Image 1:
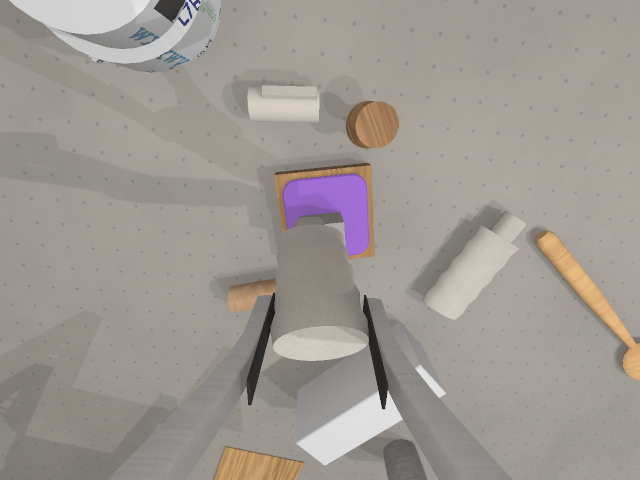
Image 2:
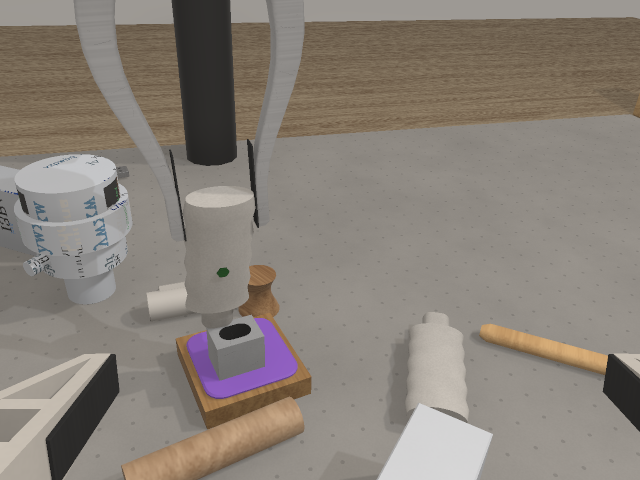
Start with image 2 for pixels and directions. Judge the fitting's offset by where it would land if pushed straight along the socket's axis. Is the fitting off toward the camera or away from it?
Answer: away
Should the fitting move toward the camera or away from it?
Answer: toward
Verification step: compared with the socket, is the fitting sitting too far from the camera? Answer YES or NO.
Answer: YES
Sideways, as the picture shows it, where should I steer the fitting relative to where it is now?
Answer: Further right
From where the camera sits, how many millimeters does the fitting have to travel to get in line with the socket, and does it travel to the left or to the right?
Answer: 7.3 mm, to the right
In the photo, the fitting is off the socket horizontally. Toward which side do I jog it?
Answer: The right side
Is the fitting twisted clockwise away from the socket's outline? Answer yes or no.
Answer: Yes
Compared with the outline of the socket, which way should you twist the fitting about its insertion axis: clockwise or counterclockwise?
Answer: Twist it counterclockwise.
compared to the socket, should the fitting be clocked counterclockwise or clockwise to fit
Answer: counterclockwise
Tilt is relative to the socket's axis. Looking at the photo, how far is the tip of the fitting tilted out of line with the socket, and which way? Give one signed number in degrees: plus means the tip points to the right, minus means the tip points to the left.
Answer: -4°
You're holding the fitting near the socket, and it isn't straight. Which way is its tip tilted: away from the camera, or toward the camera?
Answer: away
